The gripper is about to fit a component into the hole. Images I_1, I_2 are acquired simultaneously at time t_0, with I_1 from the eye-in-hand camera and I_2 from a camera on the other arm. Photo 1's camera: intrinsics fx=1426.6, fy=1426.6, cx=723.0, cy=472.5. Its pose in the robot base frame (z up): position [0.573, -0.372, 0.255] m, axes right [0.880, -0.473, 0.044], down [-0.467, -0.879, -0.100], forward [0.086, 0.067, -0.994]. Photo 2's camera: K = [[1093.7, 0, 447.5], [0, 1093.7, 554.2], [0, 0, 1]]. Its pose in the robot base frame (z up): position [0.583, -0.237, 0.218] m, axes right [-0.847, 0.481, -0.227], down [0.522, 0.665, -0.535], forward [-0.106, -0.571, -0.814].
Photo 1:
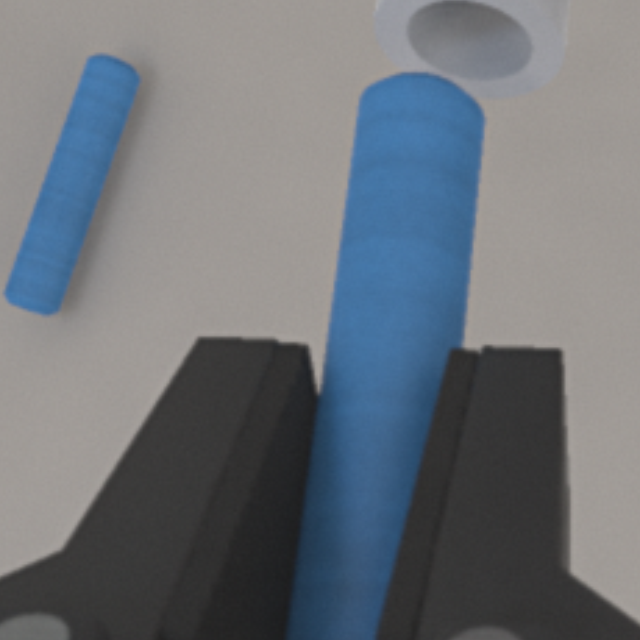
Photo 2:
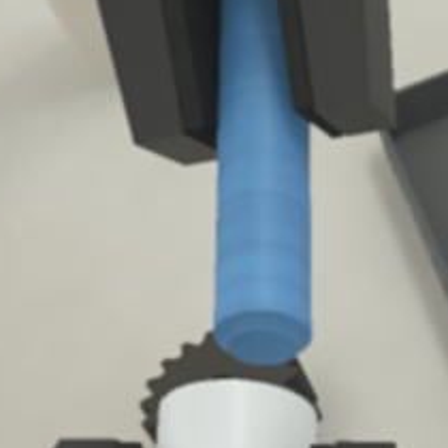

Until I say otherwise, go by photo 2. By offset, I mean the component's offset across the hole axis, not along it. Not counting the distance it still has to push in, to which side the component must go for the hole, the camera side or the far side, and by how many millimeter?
To the far side, 2.1 mm.

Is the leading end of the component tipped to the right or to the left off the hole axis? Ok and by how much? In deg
1 degree right
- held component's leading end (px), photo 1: (424, 99)
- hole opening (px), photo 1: (469, 41)
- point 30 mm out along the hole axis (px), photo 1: (425, 361)
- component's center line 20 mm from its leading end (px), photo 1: (398, 316)
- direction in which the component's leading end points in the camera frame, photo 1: [0.02, -0.93, 0.35]
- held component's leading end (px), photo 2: (263, 348)
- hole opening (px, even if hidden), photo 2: (239, 415)
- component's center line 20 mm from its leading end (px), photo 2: (264, 186)
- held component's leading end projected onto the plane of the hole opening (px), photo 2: (260, 408)
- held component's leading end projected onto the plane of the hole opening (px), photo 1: (434, 30)

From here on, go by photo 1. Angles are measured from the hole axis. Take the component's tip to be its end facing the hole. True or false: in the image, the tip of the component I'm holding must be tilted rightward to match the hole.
True

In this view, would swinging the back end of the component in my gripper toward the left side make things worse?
No

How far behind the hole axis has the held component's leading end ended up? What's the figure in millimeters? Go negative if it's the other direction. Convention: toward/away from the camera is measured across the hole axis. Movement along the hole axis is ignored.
-0.5
